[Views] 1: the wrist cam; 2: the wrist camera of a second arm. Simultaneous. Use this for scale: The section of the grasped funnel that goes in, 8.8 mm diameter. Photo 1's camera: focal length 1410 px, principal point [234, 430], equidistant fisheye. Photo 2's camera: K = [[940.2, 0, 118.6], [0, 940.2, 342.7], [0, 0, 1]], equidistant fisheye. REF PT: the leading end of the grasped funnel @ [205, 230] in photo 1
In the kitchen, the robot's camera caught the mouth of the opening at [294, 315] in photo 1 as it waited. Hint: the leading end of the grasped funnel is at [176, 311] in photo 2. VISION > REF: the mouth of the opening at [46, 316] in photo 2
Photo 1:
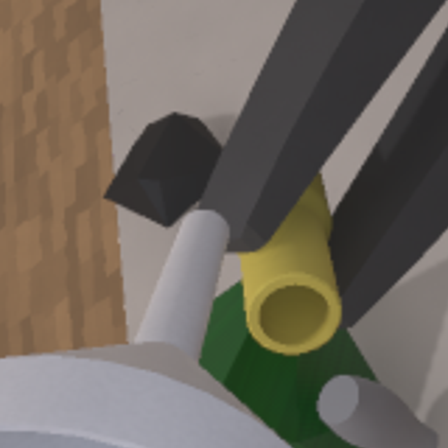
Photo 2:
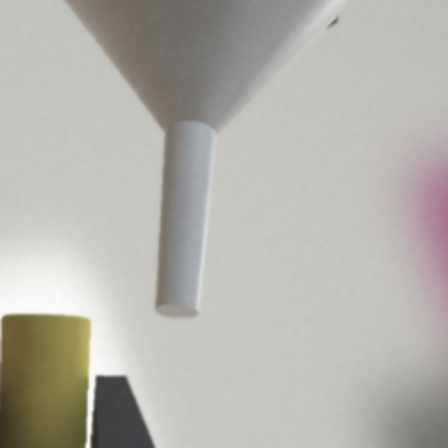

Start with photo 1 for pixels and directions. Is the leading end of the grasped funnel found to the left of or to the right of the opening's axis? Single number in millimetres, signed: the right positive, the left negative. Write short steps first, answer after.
Tip at [205, 230], opening at [294, 315]
Gap along the axis ≈ 1.6 mm
Pushed straight in, it lands at [205, 225]
Its miss has a component of 77.6 px to the left
Scale that way ≈ 6.77 px/mm
Offset = 77.6 / 6.77 = 11.5 mm
Final answer: -11.5
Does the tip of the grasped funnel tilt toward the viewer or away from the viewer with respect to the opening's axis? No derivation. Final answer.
toward
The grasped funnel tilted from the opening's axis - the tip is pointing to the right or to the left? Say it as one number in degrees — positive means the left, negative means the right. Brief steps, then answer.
Tip at [205, 230]
30 mm back along its center line: [164, 357]
If it were straight, that would be at [213, 343]
The difference has a component of 51.1 px to the left
At about 7.91 px/mm, that's 51.1 / 7.91 = 6.5 mm
Its rear end leans asin(6.5 / 30) = 13° that way, so its tip points to the right
Final answer: -13
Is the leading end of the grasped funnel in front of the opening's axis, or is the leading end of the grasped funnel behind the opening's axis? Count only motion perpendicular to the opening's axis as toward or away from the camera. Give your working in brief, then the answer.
Photo 1: tip at [205, 230], opening at [294, 315]
Photo 2: tip at [176, 311], opening at [46, 316]
Let g be the gap along the axis, d the offset away from photo 1's camera, and s the offset to the right in photo 1
s ≈ -11.5 mm
In photo 1 it looks -14.2 mm out along the axis: 0.53 g + 0.84 d + 0.04 s = -14.2
In photo 2 it looks 1.6 mm out along the axis: 1.0 g - 0.05 d + 0.07 s = 1.6
Solving: g = 1.5 mm, d = -17.3 mm
Final answer: in front
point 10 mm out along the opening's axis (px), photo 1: [300, 351]
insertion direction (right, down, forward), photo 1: [-0.05, -0.59, 0.80]
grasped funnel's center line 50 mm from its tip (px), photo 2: [196, 48]
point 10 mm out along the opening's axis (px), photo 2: [48, 254]
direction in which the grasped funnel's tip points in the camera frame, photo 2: [-0.09, 0.96, -0.27]
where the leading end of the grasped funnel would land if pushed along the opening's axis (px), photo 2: [176, 321]
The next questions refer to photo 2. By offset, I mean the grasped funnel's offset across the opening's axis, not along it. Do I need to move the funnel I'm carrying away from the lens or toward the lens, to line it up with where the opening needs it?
I need to move it toward the lens.
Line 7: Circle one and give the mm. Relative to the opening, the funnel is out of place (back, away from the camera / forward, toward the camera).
Back, away from the camera, 0.8 mm
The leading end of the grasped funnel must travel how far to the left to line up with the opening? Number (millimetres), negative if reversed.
+20.7
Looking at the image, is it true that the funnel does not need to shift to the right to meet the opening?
Yes
